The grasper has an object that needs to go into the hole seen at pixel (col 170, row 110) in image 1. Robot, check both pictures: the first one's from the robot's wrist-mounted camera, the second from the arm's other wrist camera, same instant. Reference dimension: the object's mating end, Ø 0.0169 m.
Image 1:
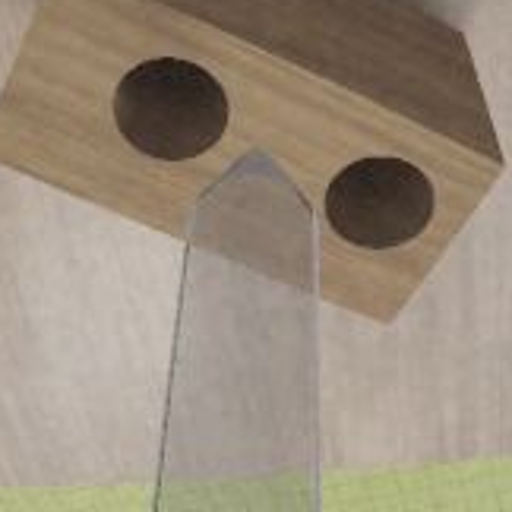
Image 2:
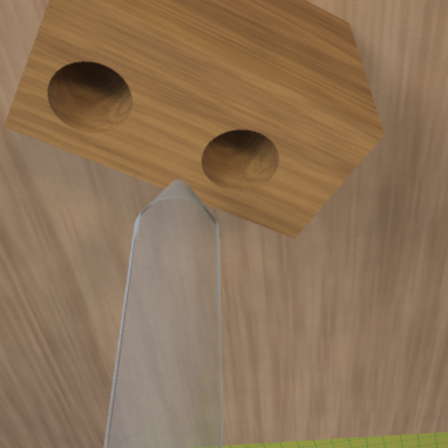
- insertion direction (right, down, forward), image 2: [-0.01, -0.70, 0.71]
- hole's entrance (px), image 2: [240, 161]
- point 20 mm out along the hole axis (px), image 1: [153, 181]
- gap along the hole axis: 11 mm
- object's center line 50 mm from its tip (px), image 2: [168, 374]
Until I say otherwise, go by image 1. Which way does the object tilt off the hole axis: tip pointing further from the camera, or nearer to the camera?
nearer
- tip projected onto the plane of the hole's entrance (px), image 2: [180, 155]
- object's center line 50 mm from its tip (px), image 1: [240, 438]
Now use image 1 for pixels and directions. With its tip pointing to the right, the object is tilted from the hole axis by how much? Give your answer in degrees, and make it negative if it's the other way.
-1
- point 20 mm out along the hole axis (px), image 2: [243, 221]
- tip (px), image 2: [179, 187]
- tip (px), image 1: [256, 159]
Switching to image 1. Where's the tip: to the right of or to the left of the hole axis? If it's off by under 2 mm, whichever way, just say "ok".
right
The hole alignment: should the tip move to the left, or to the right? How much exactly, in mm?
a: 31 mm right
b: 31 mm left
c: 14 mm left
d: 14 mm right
c
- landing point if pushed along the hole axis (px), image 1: [260, 120]
